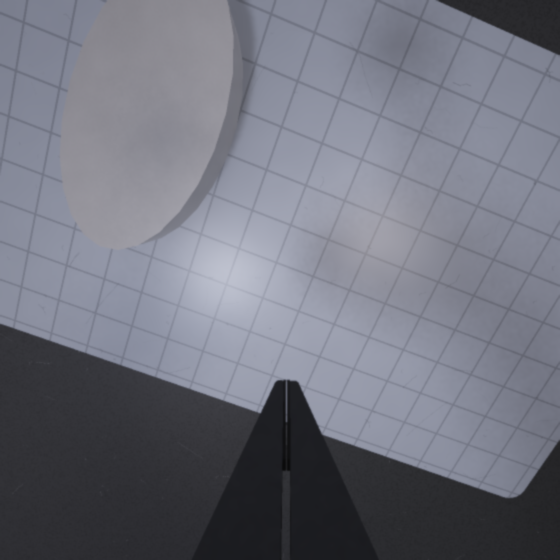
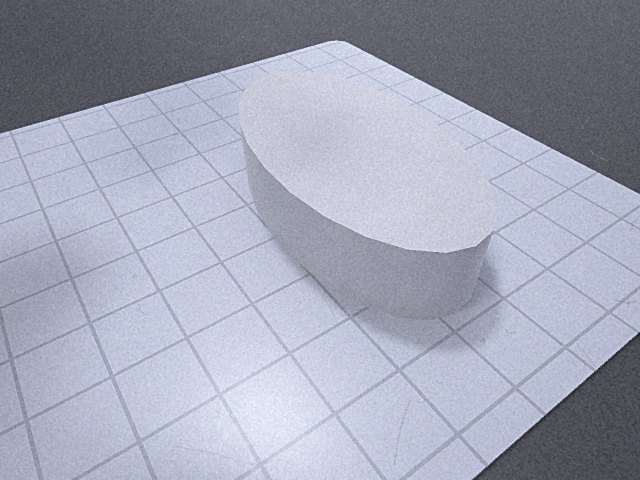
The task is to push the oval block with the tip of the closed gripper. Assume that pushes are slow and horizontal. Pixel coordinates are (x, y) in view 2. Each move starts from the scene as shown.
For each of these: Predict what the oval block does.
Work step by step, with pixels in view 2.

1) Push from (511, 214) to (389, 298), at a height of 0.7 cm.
Center of mass: (348, 173)
Looking along the push, its line passes 6.0 cm left of the center of mass.
Pushing on the left turns it clockwise.
Answer: It slides, and turns clockwise by about 40° (seen from above).

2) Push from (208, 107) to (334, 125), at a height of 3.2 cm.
Center of mass: (348, 173)
Looking along the push, its line passes 2.1 cm left of the center of mass.
Pushing on the left turns it clockwise.
Answer: It slides, and turns clockwise by about 15° (seen from above).
